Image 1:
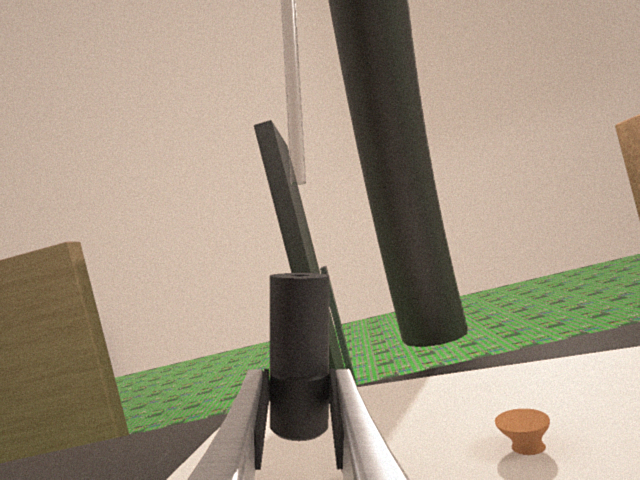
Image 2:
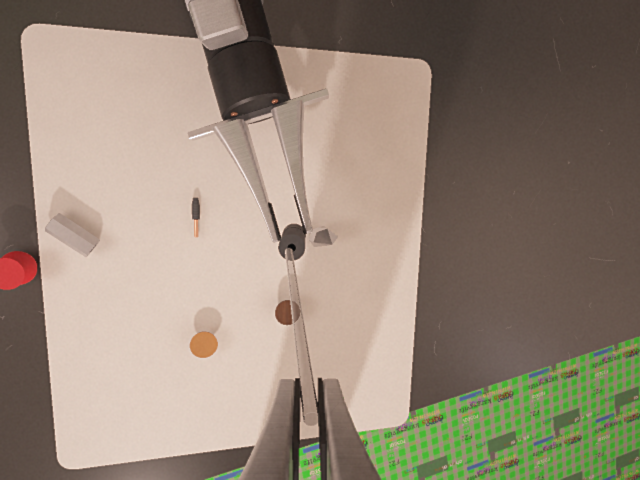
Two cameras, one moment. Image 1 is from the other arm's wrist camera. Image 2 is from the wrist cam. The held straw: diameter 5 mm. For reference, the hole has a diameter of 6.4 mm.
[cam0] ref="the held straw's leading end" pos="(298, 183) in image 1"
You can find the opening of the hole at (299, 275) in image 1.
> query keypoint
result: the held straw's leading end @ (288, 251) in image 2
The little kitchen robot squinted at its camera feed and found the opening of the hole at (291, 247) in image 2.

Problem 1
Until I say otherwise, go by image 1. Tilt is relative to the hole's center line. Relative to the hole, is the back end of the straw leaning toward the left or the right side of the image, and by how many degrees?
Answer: Toward the left side, 3 degrees
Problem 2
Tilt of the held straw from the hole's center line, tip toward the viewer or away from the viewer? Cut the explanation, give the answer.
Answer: Toward
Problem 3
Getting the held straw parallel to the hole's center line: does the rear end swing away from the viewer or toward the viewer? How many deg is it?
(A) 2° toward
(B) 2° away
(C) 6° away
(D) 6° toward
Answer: D
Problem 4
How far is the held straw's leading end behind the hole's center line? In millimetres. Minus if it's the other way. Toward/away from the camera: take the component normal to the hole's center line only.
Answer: -4.1
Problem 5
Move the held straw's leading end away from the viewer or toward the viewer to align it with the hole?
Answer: Away
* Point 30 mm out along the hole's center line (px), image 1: (300, 185)
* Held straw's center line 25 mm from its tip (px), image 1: (294, 108)
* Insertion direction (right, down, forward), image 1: [0.00, 1.00, 0.02]
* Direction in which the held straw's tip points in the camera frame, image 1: [0.06, 1.00, -0.08]
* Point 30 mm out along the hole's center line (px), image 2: (289, 257)
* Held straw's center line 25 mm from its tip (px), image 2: (290, 264)
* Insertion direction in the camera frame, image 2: [0.01, -0.22, 0.98]
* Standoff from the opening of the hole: 30.3 mm
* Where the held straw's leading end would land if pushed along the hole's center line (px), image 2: (290, 242)
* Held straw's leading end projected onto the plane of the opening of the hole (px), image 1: (298, 276)
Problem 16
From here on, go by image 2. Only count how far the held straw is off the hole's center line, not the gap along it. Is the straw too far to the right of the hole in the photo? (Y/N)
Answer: N
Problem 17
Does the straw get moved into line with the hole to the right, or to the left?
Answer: right
